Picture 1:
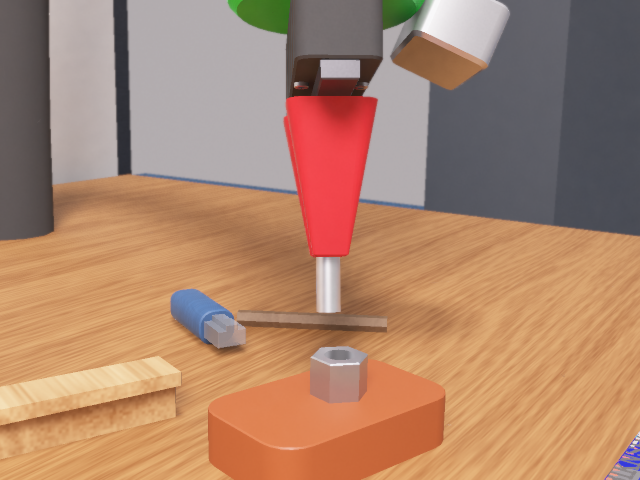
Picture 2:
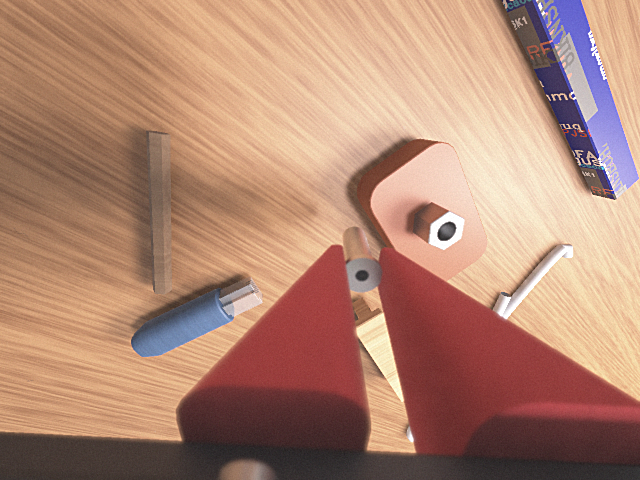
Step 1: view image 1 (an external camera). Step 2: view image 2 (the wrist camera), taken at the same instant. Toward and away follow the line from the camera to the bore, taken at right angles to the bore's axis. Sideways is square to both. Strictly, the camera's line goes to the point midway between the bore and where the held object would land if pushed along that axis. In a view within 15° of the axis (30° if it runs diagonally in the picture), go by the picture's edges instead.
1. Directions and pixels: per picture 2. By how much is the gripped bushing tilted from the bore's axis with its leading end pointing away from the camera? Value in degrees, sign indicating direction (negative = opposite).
11

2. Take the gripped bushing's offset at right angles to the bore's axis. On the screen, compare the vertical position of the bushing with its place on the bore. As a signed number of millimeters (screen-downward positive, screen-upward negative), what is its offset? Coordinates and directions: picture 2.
+23 mm

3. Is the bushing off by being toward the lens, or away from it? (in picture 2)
Toward the lens, 32 mm.

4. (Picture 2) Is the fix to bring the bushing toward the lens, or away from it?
Away from the lens, 32 mm.
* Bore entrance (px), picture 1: (339, 354)
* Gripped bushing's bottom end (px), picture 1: (328, 311)
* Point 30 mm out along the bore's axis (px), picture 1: (342, 256)
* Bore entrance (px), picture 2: (446, 231)
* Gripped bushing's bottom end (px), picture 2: (353, 237)
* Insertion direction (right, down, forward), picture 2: [-0.23, -0.40, 0.89]
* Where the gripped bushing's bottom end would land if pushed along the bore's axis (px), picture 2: (352, 235)
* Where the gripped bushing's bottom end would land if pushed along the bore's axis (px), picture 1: (328, 315)

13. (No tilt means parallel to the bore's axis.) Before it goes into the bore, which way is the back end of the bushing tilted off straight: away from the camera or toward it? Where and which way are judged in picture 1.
The back end is tilted 14° away from the camera.

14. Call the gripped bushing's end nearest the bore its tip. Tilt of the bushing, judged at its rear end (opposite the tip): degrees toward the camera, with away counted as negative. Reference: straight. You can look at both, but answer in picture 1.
-14°
